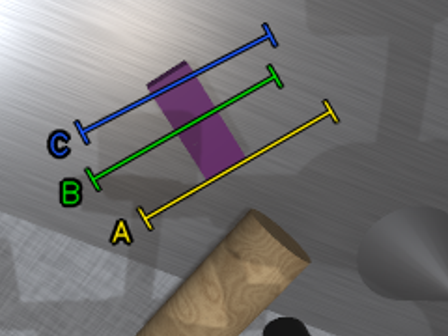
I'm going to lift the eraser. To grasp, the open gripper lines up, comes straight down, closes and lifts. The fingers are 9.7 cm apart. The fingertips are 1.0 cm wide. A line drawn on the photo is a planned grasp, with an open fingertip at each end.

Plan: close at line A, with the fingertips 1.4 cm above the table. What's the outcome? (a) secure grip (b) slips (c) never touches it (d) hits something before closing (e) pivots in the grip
c
